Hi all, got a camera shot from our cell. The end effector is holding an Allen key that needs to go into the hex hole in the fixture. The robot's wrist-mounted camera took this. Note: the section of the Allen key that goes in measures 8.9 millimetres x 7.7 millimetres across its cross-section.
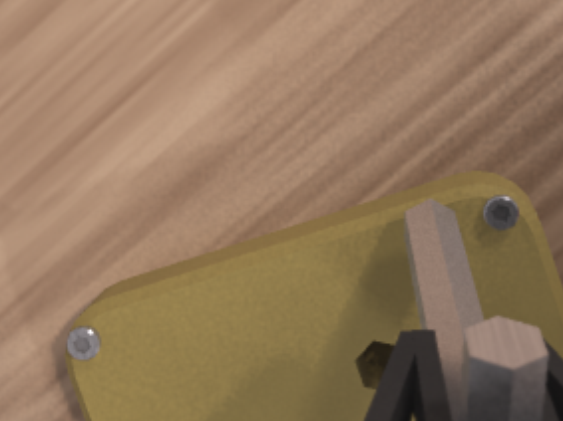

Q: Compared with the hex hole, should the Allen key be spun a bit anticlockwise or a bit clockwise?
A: anticlockwise

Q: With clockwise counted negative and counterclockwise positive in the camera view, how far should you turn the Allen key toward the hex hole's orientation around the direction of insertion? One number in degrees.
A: +20°

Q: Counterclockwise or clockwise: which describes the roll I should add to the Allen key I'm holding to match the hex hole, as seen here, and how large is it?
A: Counterclockwise, 20°.

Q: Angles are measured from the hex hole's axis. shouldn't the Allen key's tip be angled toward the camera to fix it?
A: no

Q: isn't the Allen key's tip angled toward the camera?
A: yes

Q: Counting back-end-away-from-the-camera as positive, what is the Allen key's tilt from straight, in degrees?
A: 16 degrees

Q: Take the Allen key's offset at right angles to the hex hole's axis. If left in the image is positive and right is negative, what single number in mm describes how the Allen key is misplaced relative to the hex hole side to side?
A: -5.9 mm

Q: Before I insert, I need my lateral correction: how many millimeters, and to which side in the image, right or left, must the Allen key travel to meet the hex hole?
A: 5.9 mm, left

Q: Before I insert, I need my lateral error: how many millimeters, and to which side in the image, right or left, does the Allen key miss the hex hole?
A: 5.9 mm, right

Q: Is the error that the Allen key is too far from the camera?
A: No

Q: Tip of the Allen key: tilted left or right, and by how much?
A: Left by 7°

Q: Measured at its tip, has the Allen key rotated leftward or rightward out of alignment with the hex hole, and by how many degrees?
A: Leftward, 7°

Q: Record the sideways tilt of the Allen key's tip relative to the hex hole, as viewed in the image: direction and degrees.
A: Left, 7°
